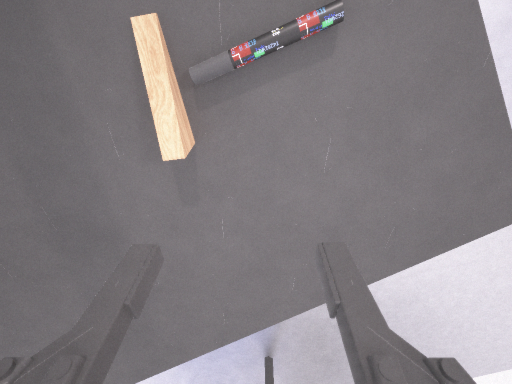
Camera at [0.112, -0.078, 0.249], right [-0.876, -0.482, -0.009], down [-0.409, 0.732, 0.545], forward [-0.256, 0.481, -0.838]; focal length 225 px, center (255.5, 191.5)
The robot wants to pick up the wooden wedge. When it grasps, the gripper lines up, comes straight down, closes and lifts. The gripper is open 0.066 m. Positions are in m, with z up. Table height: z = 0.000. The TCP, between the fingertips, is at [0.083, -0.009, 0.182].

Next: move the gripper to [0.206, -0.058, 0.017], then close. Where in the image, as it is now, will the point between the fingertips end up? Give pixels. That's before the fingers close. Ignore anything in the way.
[143, 3]

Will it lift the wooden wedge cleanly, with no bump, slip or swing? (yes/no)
no

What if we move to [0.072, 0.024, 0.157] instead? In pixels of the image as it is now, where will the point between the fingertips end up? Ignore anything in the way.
[233, 258]

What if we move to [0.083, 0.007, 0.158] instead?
[228, 235]

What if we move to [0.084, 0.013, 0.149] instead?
[224, 230]

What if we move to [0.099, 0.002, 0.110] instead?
[219, 174]
